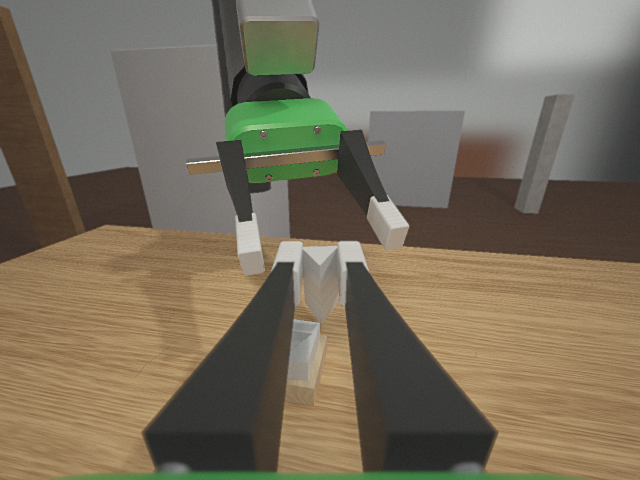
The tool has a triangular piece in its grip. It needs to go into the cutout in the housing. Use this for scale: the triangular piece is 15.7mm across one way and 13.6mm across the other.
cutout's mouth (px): (290, 337)
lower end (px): (321, 309)
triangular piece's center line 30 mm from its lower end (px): (319, 253)
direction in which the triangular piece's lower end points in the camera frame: [0.03, 0.87, 0.49]

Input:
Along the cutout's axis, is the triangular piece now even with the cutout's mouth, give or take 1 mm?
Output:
no
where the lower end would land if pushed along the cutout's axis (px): (321, 331)
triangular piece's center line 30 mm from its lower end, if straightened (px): (322, 248)
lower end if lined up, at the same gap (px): (289, 314)

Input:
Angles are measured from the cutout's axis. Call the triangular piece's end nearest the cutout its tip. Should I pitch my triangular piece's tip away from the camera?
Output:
No.

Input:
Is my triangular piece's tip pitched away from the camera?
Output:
Yes.

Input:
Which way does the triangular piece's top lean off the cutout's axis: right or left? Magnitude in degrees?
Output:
left, 2°

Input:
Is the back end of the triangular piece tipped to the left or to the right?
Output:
left

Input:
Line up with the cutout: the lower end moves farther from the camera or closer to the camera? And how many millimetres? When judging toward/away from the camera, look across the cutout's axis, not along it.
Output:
closer, 2.9 mm

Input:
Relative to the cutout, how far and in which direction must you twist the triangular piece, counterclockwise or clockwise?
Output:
Twist it 11° clockwise.
